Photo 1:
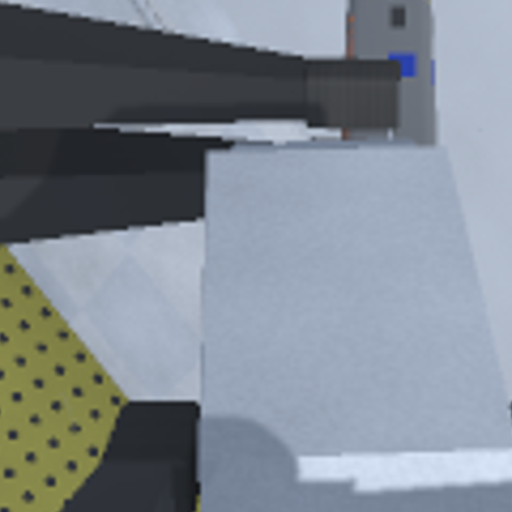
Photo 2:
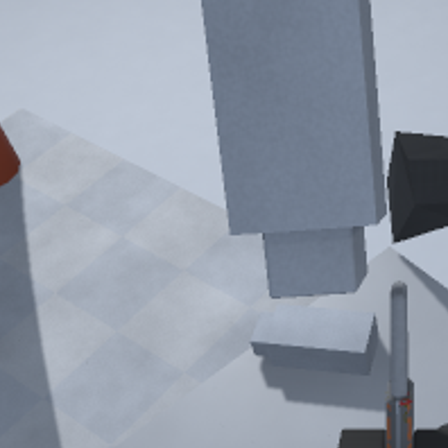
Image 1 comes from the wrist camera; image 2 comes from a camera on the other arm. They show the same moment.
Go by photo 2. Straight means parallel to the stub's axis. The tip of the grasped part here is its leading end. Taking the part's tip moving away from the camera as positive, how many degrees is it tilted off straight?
-5°
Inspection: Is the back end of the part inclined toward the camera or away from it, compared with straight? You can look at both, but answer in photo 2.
The back end is inclined 5° away from the camera.
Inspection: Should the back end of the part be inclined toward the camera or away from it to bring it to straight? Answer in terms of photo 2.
The back end should be inclined 5° toward the camera.
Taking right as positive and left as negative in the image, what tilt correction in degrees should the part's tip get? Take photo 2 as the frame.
-4°
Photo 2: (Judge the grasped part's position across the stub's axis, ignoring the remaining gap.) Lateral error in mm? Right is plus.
-13.6 mm
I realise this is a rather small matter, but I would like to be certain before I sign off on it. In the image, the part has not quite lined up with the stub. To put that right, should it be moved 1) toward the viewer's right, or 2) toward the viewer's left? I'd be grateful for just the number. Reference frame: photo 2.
1
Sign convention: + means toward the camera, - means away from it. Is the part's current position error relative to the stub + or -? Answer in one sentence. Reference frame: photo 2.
The error is +.
